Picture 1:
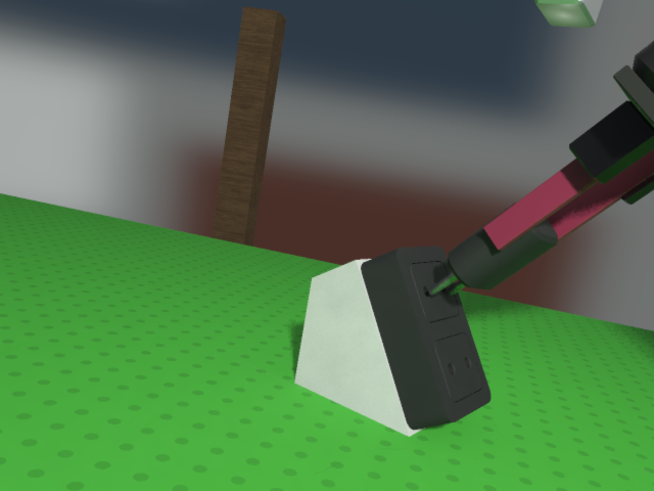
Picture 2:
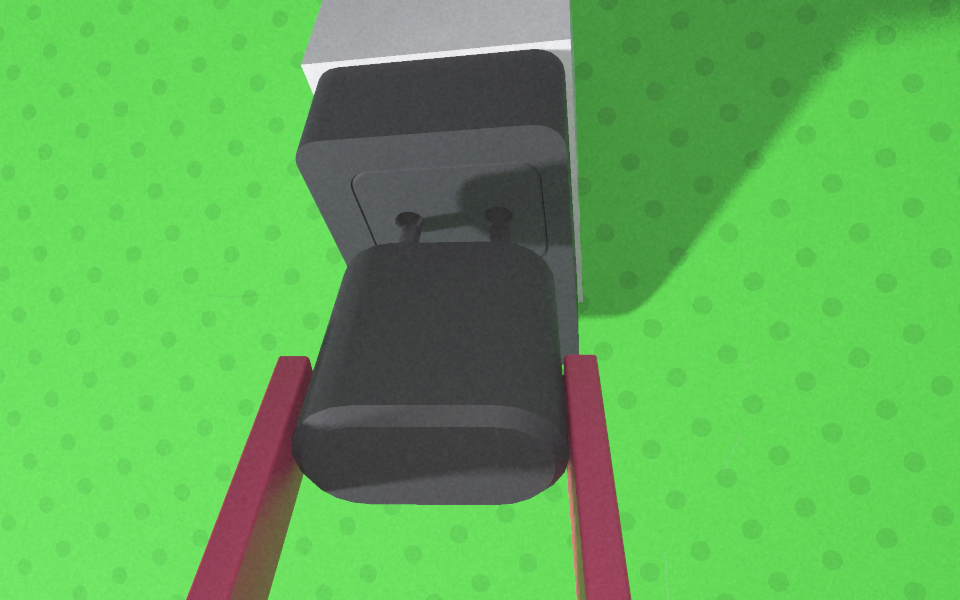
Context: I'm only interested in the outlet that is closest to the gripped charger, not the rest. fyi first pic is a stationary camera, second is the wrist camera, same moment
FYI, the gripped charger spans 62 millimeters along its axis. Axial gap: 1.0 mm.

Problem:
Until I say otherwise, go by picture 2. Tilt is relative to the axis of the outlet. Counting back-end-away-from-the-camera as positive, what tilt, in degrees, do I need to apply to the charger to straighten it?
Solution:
16.4 degrees
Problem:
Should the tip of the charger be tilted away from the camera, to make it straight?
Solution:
No
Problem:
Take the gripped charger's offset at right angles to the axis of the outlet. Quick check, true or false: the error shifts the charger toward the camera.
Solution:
False
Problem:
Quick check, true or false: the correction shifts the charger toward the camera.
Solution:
True
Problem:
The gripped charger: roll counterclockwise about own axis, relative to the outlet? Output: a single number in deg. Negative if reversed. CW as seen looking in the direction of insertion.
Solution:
-5.5
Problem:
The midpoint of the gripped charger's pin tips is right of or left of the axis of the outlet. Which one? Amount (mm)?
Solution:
Right, 0.6 mm
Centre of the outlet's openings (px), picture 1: [435, 290]
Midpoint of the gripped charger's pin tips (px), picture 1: [438, 293]
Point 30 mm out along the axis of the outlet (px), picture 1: [488, 272]
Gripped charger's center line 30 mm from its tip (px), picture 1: [485, 260]
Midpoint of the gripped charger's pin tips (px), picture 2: [455, 229]
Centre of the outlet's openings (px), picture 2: [453, 219]
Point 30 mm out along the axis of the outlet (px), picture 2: [440, 340]
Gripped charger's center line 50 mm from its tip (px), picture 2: [435, 405]
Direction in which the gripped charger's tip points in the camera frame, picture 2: [0.03, -0.63, 0.78]
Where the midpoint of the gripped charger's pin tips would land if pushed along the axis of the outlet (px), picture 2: [455, 226]
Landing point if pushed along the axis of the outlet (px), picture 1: [437, 294]
